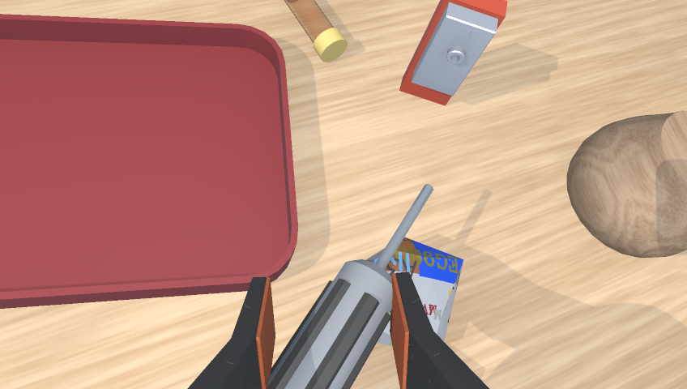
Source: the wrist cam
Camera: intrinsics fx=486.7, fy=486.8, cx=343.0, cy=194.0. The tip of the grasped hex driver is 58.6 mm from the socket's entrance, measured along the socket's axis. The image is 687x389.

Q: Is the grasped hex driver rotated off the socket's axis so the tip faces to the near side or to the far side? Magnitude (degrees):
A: 4° to the far side
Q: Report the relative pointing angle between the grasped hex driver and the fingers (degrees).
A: 48
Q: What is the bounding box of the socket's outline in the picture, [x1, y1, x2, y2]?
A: [450, 54, 460, 61]
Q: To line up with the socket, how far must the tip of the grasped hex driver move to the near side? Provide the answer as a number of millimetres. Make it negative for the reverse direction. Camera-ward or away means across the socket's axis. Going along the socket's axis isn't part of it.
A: 0.5
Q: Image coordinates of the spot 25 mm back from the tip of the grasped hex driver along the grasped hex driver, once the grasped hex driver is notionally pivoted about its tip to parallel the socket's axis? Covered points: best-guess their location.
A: (416, 253)
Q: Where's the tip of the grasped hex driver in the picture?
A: (429, 186)
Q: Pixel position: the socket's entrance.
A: (455, 58)
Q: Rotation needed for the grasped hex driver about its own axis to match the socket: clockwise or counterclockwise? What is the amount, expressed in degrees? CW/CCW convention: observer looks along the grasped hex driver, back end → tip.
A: Hard to tell from this view: somewhere between 22° clockwise and 15° counterclockwise. I'd look again from closer, or from another side.
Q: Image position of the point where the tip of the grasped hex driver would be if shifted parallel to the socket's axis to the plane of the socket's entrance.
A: (454, 59)
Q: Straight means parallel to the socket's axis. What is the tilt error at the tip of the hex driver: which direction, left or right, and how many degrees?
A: Right, 18°
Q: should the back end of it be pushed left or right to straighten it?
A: right
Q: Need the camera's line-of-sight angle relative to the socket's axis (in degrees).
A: 47
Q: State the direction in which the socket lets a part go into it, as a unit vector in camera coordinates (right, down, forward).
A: [0.24, -0.87, 0.42]
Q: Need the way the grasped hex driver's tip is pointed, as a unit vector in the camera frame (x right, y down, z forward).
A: [0.53, -0.74, 0.41]
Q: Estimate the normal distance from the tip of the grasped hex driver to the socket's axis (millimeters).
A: 0.6
